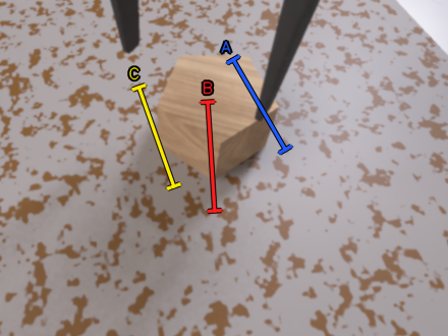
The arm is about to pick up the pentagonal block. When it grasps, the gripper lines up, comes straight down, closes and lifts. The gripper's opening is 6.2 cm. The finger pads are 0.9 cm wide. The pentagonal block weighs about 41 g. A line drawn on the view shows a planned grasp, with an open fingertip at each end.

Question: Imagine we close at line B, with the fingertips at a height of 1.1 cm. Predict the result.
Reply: A finger hits the pentagonal block on the way in.
